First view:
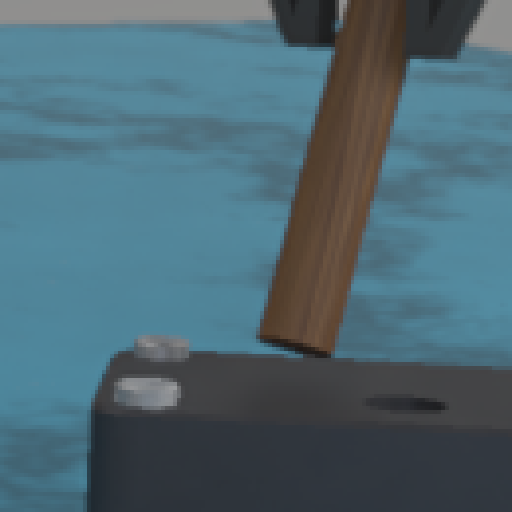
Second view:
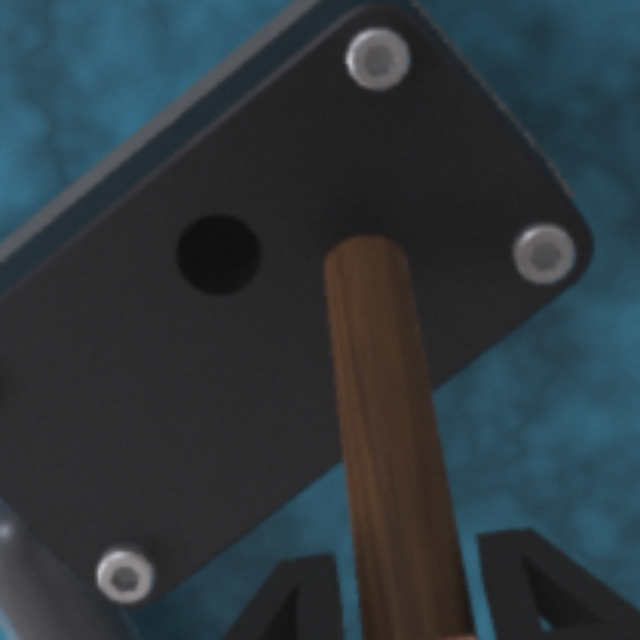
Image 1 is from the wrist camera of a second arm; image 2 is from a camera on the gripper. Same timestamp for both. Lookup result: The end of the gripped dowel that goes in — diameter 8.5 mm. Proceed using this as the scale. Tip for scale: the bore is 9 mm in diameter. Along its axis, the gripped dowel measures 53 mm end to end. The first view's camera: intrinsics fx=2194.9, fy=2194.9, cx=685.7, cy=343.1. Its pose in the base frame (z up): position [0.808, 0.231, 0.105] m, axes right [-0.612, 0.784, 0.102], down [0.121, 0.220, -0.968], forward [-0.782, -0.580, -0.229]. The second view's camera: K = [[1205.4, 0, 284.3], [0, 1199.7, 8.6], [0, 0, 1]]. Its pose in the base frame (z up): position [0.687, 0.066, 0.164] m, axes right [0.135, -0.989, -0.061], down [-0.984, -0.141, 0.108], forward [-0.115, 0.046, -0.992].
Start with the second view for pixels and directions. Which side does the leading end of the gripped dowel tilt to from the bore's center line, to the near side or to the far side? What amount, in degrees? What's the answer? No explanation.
21 deg to the near side
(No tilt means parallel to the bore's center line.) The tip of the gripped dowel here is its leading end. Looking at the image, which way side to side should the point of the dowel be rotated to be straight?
Right
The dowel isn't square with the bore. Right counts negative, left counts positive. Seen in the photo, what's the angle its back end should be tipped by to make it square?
3°
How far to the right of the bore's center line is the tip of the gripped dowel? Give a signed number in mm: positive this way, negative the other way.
+15.2
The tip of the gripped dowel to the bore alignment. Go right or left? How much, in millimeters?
15.2 mm left
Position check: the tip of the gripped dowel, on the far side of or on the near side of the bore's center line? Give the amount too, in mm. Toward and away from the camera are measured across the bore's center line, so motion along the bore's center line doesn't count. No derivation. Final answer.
0.4 mm to the near side
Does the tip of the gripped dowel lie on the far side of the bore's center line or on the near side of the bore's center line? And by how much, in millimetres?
0.4 mm to the near side
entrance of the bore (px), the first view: [405, 404]
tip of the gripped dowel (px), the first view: [294, 347]
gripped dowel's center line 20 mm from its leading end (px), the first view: [340, 174]
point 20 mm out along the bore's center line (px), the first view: [418, 216]
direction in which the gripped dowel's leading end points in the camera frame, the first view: [-0.22, 0.96, -0.20]
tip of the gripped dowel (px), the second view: [365, 266]
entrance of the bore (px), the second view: [218, 255]
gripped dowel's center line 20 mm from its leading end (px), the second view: [388, 426]
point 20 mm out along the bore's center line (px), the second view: [204, 339]
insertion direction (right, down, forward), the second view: [0.01, -0.17, 0.99]
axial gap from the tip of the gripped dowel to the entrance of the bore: 3.8 mm
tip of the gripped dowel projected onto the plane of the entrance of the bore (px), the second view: [363, 253]
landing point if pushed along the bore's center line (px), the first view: [292, 381]
